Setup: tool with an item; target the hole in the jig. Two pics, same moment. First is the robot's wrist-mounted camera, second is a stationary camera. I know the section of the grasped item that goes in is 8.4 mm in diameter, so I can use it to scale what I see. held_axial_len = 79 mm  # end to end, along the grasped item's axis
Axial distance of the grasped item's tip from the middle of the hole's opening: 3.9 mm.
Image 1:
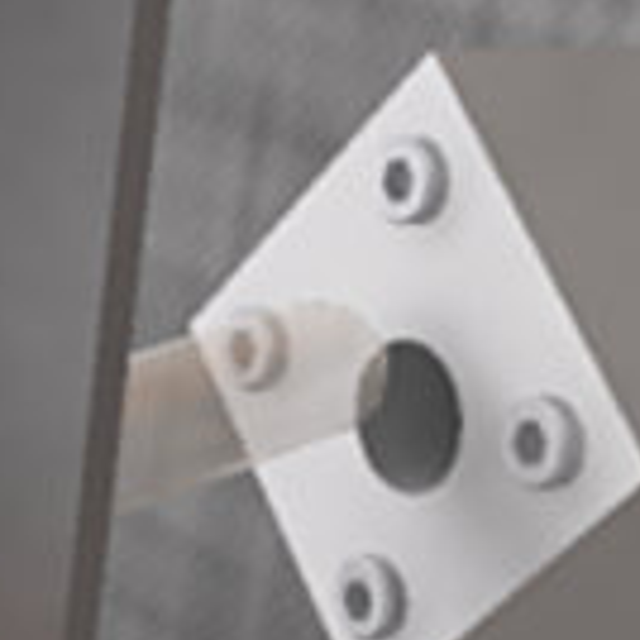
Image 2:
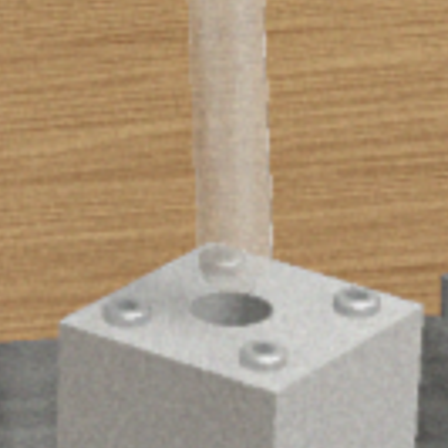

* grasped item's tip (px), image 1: (367, 350)
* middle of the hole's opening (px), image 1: (407, 417)
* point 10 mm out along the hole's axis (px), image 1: (276, 429)
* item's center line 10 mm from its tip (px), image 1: (237, 395)
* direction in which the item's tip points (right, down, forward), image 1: [0.87, -0.28, 0.40]
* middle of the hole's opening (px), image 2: (231, 309)
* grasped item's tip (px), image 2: (237, 293)
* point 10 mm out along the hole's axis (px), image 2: (234, 227)
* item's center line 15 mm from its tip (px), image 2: (232, 161)
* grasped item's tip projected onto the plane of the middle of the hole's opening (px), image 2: (235, 325)
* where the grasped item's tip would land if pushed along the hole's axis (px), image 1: (417, 346)

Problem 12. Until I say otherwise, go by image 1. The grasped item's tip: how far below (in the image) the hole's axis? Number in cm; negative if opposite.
-0.4

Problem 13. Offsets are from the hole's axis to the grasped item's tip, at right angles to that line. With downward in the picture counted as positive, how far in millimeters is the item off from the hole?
-4 mm

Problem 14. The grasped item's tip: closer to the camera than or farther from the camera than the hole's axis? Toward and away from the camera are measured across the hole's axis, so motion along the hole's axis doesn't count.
closer

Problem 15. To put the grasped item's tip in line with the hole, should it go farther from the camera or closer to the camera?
farther

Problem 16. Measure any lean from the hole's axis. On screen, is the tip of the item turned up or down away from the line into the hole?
up

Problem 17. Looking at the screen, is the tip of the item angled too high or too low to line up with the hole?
Too high

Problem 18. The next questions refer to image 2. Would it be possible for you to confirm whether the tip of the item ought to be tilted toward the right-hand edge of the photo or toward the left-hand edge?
It ought to be tilted toward the left-hand edge.

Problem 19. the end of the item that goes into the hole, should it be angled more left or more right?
left
